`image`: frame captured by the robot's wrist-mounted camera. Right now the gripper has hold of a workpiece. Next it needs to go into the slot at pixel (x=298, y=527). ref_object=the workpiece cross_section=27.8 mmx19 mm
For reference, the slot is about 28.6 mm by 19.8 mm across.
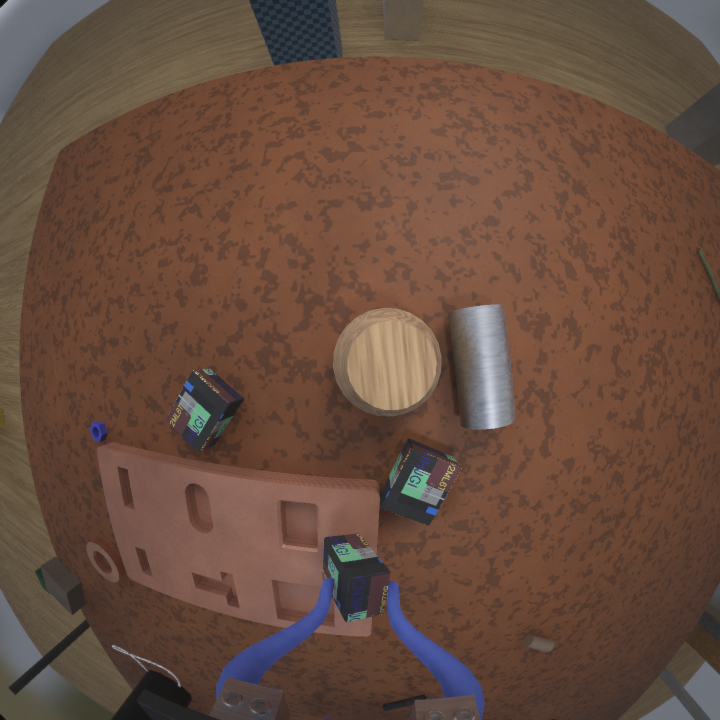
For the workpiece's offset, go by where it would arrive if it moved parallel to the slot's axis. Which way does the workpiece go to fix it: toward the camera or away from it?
Toward the camera, 4.2 mm.
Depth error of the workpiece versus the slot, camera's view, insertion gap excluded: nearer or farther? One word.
farther
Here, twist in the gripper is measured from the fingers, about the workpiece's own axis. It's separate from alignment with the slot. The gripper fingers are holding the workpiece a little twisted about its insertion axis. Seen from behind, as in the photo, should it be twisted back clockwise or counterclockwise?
Counterclockwise
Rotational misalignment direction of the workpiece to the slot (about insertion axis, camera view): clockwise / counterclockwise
clockwise
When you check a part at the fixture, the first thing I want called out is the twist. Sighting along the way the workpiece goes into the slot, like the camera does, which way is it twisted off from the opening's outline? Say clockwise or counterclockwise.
clockwise
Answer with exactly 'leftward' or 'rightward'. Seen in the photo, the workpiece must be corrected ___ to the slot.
leftward
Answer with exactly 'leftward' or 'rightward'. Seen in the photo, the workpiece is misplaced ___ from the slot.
rightward
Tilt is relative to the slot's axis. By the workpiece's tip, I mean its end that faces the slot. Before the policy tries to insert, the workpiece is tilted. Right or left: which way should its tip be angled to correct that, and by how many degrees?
Right, 24 degrees
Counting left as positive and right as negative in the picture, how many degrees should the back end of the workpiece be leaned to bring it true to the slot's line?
24°
